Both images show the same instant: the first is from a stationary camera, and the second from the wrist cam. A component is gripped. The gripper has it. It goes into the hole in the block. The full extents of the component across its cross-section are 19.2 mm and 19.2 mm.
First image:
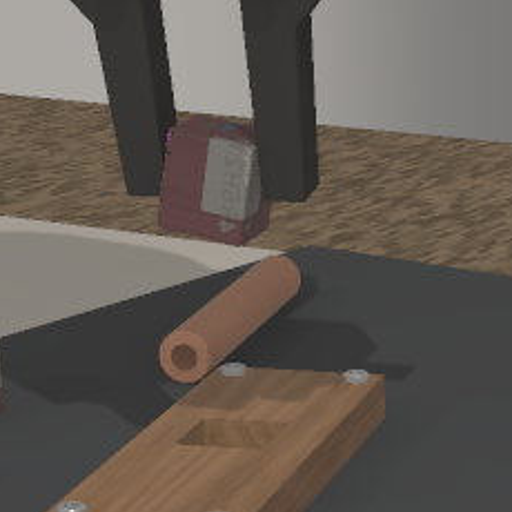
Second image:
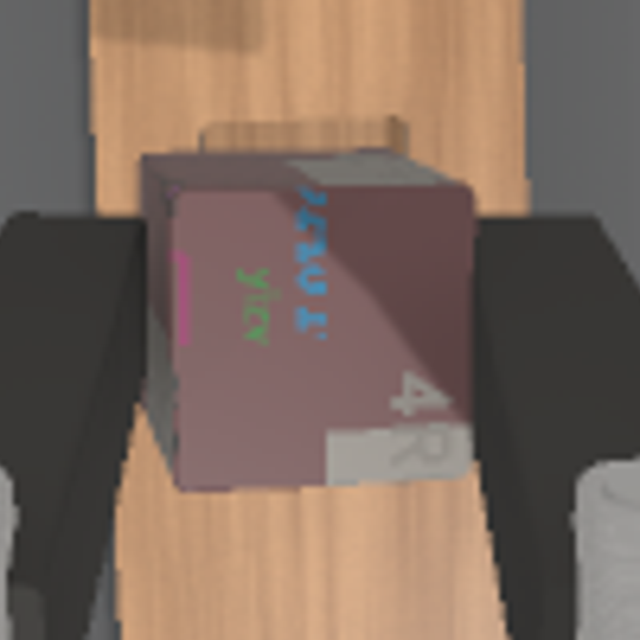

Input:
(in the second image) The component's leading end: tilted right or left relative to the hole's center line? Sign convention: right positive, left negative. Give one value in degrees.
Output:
-11
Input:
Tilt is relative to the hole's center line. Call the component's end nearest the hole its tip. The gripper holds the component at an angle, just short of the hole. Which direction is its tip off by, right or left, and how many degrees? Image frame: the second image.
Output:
Left, 11 degrees
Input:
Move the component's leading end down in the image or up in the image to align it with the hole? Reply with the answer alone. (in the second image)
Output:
Down
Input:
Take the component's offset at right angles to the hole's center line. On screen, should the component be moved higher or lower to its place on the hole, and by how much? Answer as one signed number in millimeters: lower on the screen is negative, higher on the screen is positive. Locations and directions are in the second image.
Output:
-2.5 mm
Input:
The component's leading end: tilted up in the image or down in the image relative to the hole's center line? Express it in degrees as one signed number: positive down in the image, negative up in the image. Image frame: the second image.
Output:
0
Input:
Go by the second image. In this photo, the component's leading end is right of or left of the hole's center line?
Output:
Left
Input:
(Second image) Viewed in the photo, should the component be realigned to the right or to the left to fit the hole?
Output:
Right
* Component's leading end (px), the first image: (213, 227)
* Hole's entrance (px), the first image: (232, 433)
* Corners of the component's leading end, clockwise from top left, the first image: (155, 227), (188, 208), (269, 228), (239, 247)
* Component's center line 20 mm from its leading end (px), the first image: (224, 137)
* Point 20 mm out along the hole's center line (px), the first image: (227, 346)
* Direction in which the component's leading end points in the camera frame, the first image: [-0.17, 0.89, 0.43]
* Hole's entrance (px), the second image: (307, 223)
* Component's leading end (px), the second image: (269, 280)
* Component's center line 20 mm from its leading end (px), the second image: (321, 335)
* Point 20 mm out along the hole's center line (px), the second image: (308, 257)
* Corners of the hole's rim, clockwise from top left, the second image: (198, 123), (409, 115), (415, 322), (207, 329)
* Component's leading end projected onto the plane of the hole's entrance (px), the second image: (277, 198)
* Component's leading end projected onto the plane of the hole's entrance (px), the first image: (223, 429)
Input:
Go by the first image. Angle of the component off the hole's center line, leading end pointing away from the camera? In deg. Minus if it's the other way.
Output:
4
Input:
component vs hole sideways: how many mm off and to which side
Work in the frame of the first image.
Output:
1.8 mm, left
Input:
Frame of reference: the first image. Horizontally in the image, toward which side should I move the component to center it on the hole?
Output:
The right.
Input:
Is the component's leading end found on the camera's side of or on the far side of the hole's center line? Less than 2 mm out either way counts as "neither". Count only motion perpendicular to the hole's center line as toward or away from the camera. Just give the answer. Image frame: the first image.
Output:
Far side
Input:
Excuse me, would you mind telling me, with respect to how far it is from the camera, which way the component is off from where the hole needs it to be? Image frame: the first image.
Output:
Too far from the camera
